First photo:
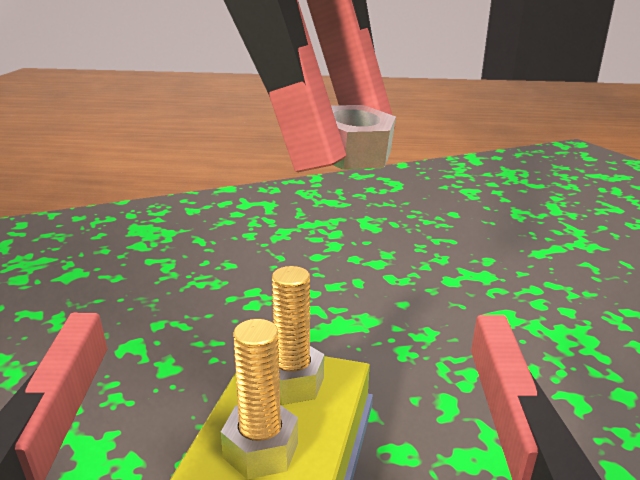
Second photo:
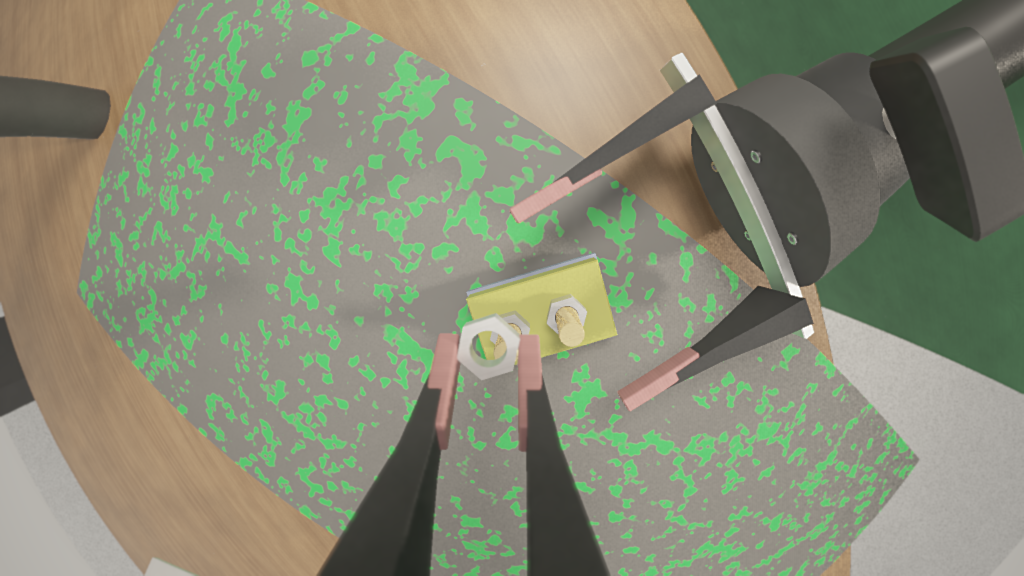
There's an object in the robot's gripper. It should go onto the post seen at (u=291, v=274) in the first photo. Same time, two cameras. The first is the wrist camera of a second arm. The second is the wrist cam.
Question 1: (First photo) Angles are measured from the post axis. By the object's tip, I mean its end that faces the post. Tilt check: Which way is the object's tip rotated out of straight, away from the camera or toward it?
The tip is rotated 6° away from the camera.

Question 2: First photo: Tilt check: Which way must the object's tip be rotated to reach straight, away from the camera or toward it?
The tip must be rotated 6° toward the camera.

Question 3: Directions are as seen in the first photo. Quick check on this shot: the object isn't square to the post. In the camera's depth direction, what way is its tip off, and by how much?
Away from the camera, 6°

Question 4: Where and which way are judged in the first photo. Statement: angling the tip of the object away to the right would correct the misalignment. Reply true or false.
true

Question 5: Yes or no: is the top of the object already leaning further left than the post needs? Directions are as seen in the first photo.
no

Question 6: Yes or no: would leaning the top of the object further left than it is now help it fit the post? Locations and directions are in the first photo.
yes

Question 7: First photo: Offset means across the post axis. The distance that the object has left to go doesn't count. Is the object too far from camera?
No

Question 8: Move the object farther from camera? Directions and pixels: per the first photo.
Yes

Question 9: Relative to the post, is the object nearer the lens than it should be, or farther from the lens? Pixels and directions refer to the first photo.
Nearer

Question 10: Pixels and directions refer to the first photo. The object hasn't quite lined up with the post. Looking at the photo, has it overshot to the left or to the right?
It has overshot to the right.

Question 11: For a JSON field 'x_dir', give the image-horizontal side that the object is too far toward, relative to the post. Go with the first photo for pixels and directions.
right

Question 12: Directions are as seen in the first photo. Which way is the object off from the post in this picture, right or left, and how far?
Right, 14.1 mm
